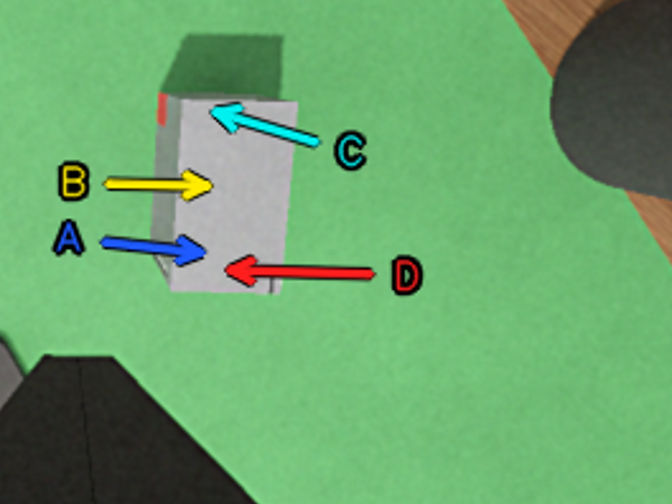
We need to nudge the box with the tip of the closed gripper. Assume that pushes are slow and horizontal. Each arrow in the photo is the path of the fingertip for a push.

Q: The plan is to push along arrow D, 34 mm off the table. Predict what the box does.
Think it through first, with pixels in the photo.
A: The push goes from [369, 274] to [231, 270].
In the photo, it goes mostly left.
The center of mass is at [214, 185].
The push's line passes below the center of mass.
Pushing left, below the center of mass, turns it clockwise.
Answer: It slides, and turns clockwise by about 25° (seen from above).
